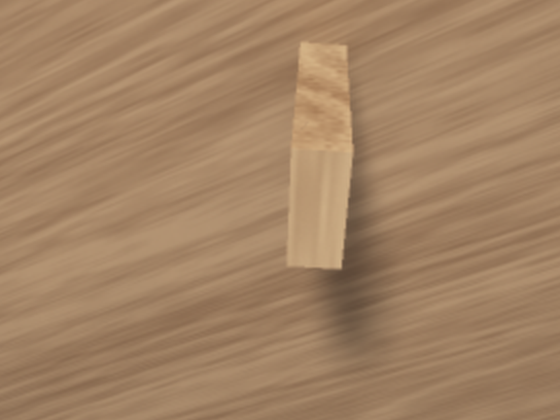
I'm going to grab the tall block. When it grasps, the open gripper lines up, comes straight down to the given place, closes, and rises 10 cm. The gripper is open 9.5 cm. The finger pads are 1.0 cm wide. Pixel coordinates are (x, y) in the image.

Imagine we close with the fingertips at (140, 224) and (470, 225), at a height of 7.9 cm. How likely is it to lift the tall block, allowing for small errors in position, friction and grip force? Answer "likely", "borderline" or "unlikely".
likely
